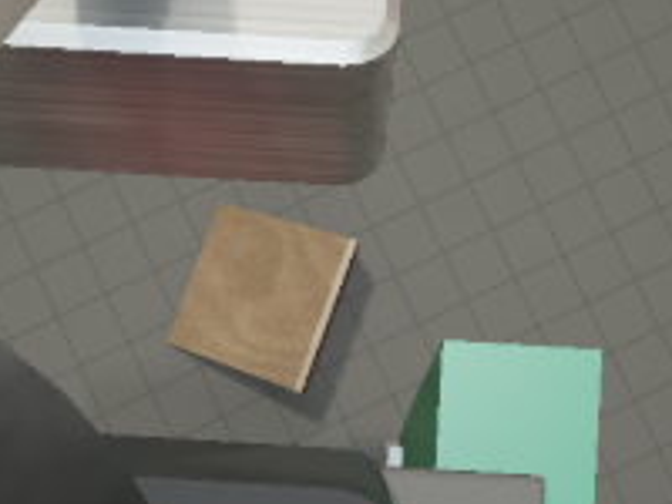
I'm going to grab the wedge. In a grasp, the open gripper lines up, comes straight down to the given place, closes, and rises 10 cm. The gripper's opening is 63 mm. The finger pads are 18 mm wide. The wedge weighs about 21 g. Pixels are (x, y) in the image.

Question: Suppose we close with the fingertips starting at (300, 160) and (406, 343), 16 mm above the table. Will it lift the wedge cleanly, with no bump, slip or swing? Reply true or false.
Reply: false
